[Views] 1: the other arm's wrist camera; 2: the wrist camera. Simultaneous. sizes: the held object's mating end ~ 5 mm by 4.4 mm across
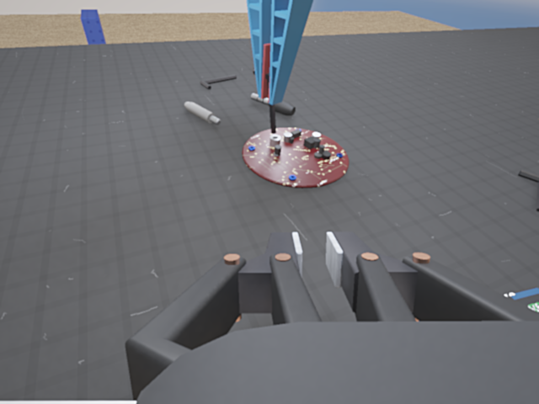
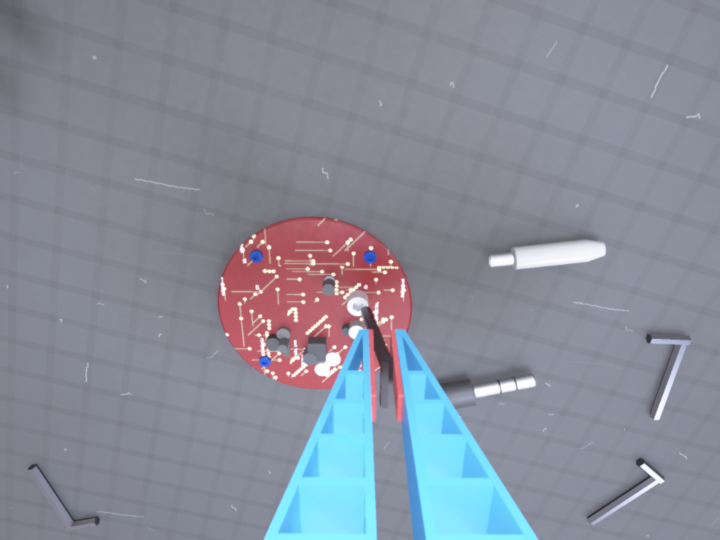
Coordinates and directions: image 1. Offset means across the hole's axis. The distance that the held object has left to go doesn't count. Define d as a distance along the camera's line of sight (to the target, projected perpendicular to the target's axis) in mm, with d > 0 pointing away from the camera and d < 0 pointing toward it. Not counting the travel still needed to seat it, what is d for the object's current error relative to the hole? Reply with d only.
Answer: 3
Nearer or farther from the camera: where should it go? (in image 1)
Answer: nearer
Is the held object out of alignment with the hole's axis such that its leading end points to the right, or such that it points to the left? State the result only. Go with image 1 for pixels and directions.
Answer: Right
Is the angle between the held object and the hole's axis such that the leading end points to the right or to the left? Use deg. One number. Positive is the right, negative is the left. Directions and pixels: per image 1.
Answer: +9
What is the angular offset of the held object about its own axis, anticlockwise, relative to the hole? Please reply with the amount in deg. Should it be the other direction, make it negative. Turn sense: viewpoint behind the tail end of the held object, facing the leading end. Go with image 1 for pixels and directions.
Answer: 0
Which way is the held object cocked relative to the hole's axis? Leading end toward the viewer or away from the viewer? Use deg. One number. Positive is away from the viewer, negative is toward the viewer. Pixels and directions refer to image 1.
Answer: -4
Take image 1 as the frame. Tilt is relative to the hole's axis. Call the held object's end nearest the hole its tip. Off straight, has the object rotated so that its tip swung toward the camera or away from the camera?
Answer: Toward the camera
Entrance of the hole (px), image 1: [275, 137]
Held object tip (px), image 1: [273, 133]
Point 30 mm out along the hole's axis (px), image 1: [278, 102]
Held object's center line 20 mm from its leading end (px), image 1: [272, 109]
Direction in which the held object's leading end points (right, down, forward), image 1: [0.08, 0.79, 0.60]
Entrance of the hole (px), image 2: [357, 306]
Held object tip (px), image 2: [365, 310]
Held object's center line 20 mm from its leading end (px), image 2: [373, 331]
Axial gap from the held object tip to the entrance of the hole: 2 mm
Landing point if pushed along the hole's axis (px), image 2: [365, 307]
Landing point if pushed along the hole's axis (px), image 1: [273, 135]
